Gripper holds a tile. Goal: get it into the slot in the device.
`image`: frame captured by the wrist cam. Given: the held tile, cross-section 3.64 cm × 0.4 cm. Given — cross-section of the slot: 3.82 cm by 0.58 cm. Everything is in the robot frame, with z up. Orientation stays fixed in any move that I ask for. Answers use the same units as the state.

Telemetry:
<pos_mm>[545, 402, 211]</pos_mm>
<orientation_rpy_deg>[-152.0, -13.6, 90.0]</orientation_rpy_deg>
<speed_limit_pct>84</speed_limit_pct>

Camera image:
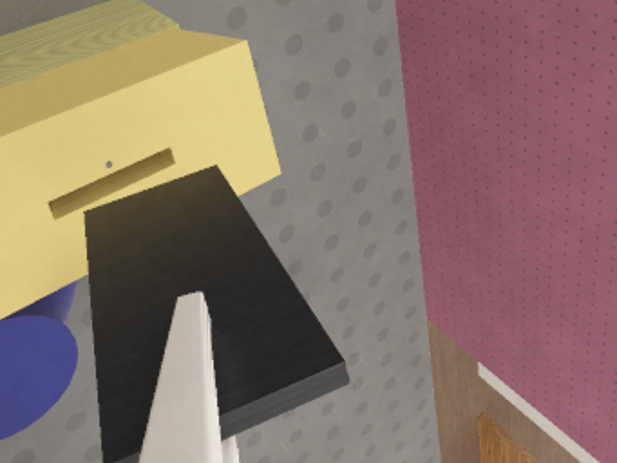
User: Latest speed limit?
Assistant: 84%
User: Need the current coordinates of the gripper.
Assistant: [545, 402, 211]
